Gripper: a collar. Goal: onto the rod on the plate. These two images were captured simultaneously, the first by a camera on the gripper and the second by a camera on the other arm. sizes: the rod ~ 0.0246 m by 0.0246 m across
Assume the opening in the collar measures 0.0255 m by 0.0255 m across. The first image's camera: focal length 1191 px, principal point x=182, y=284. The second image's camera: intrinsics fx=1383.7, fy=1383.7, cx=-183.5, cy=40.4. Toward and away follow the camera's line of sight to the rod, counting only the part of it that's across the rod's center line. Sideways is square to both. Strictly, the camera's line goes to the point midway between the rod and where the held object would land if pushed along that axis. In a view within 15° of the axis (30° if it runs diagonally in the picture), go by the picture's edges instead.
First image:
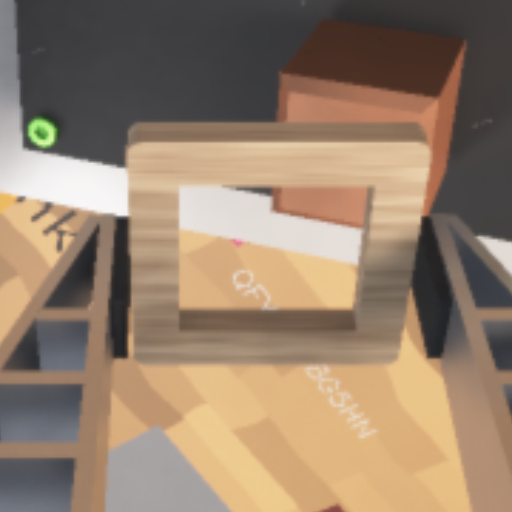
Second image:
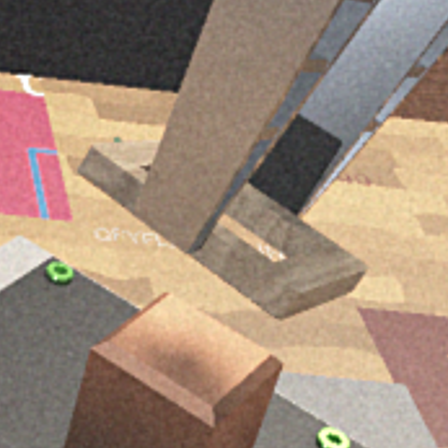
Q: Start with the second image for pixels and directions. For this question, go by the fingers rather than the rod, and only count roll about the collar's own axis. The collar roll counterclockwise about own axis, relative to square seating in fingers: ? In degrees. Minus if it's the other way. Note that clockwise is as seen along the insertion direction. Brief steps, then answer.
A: Across its leading end, its midline runs from x=122, y=166 to x=319, y=306
Square in the fingers, that would run from x=122, y=166 to x=319, y=306
So it's rolled about 0°
Answer: 0
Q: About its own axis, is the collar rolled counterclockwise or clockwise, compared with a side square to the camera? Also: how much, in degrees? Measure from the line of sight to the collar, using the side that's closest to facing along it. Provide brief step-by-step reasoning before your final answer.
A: Across its leading end, its midline runs from x=122, y=166 to x=319, y=306
Square to the camera, that would run from x=113, y=169 to x=325, y=300
So it's rolled about 15° clockwise
Answer: 15° clockwise
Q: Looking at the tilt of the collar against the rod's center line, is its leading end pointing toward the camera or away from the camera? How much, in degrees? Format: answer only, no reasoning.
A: 17° toward
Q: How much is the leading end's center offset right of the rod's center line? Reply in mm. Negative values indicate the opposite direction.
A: -1.4
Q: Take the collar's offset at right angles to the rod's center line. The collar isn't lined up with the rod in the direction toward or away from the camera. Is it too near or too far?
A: Too near
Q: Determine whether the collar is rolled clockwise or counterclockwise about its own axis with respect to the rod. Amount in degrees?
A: 0°
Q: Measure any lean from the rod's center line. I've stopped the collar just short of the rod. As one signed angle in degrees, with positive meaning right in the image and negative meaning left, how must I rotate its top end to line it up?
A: -14°
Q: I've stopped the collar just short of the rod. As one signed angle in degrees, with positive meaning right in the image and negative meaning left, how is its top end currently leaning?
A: 14°
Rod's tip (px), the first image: x=347, y=163
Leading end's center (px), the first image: x=270, y=239
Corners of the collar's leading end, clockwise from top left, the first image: x=127, y=120, x=427, y=120, x=393, y=341, x=135, y=341
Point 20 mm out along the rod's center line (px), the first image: x=314, y=221
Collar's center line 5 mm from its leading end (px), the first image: x=272, y=261
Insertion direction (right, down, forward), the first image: [0.34, -0.50, 0.79]
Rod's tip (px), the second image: x=190, y=347
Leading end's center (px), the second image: x=216, y=233
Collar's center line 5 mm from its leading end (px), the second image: x=232, y=207
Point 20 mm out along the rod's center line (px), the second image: x=219, y=255
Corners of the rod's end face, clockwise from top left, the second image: x=108, y=340, x=170, y=293, x=271, y=353, x=212, y=406
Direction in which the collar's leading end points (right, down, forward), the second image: [-0.43, 0.85, 0.29]
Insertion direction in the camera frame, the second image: [-0.11, 0.87, 0.48]
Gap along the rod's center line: 27.0 mm
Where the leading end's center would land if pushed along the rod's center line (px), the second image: x=177, y=358
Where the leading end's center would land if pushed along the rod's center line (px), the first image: x=318, y=159
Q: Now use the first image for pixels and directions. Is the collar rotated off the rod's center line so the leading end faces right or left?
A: Left
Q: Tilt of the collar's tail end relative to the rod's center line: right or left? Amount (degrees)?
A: 21° right
